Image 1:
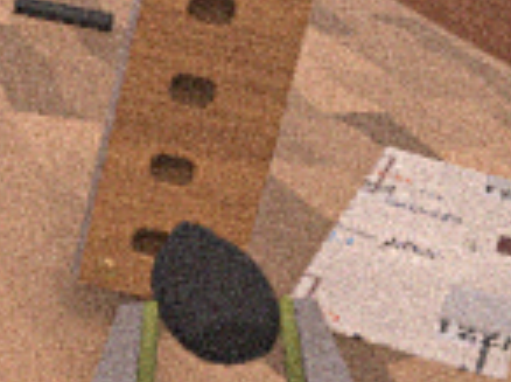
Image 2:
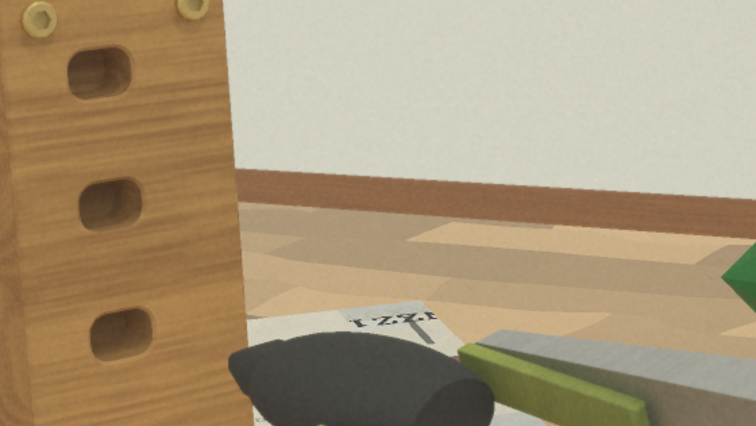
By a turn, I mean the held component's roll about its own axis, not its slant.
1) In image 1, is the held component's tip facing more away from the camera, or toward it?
away
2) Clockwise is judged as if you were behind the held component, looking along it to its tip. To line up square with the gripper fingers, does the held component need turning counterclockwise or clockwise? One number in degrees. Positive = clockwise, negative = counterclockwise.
-11
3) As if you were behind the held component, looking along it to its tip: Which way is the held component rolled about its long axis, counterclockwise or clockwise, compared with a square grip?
clockwise
